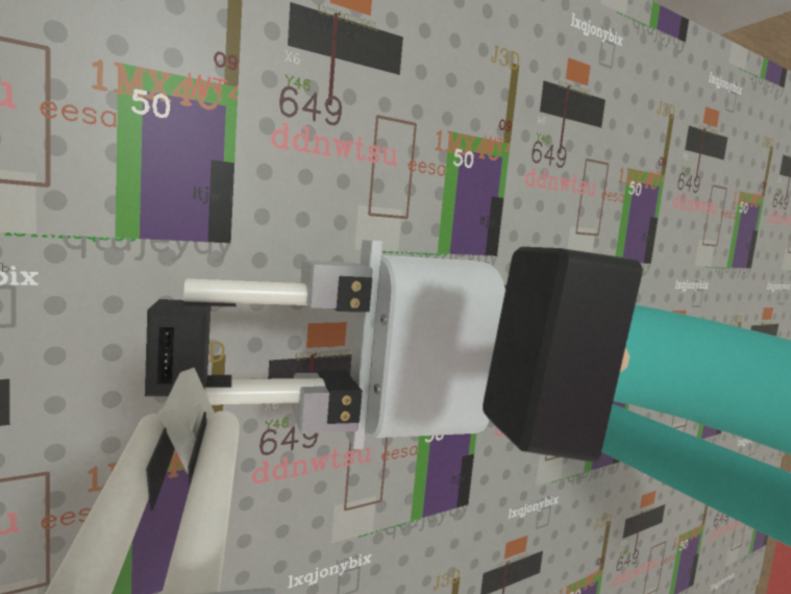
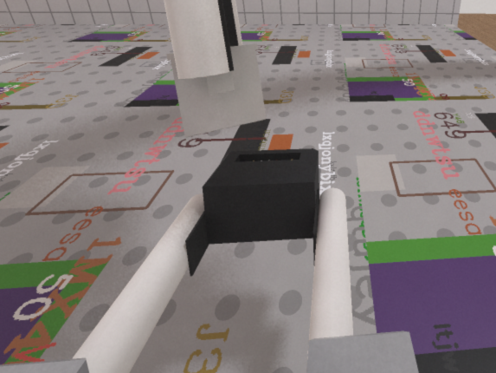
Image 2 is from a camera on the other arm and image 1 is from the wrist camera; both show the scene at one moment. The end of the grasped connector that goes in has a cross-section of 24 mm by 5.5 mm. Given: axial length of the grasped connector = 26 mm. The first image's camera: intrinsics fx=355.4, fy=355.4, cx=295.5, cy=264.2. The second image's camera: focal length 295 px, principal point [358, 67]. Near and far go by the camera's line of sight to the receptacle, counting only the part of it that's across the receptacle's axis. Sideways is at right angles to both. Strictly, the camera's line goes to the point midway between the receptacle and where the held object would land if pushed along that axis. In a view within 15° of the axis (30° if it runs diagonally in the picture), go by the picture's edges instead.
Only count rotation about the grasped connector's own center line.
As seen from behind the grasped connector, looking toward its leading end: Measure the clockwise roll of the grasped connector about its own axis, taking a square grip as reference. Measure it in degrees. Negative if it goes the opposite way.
-19
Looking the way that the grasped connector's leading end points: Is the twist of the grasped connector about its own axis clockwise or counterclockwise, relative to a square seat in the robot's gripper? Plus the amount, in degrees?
Counterclockwise, 19 deg
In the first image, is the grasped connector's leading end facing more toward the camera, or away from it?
Away
